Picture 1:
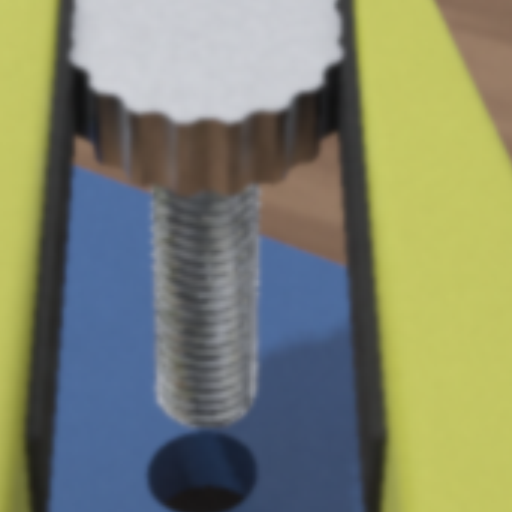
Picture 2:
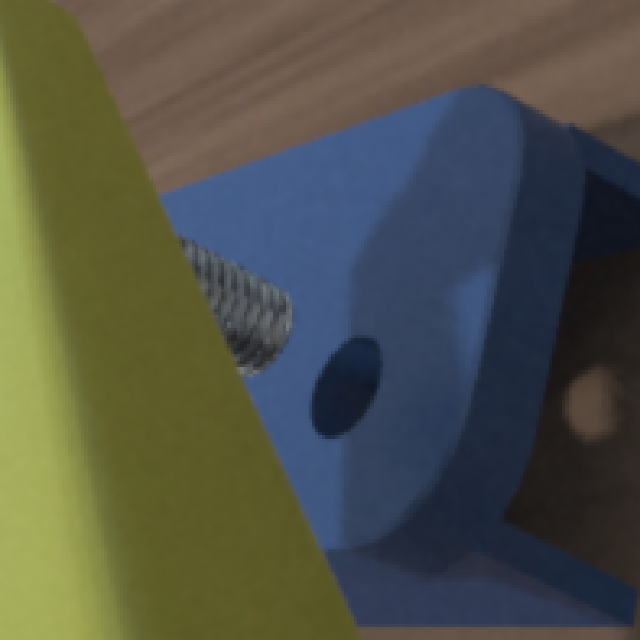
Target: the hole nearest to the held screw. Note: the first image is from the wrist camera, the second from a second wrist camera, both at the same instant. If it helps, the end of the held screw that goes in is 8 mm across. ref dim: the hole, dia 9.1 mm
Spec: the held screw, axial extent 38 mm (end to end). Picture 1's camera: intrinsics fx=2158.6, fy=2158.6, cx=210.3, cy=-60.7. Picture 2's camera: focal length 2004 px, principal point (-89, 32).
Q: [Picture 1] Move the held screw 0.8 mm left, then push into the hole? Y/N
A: No. Tilt the held screw's back end 3 deg left and 4 deg farther from the camera, pivoting on its leading end. Then make that move, and slide it straight in.

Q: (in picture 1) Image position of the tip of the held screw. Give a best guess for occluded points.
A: (206, 392)

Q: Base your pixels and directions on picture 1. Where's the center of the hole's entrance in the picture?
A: (202, 473)

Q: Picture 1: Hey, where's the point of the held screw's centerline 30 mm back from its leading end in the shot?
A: (205, 113)

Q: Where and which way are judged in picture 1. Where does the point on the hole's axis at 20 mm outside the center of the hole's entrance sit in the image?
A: (187, 294)

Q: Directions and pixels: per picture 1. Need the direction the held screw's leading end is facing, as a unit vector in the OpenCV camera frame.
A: [0.00, 0.78, 0.62]

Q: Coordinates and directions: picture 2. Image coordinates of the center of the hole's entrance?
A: (345, 386)

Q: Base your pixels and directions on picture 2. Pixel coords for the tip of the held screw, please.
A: (262, 333)

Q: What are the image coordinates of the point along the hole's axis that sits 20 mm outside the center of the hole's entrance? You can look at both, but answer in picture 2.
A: (146, 284)

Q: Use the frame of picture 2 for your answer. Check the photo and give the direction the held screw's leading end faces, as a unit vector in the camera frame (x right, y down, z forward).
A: [0.82, 0.45, 0.36]

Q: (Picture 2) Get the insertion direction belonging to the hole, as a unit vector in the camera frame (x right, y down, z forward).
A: [0.85, 0.45, 0.28]

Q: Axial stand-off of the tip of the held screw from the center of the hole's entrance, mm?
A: 9.1 mm

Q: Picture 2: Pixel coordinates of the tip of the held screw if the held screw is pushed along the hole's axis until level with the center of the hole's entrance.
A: (352, 378)

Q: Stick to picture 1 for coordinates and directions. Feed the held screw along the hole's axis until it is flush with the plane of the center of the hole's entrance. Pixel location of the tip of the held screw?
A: (212, 470)
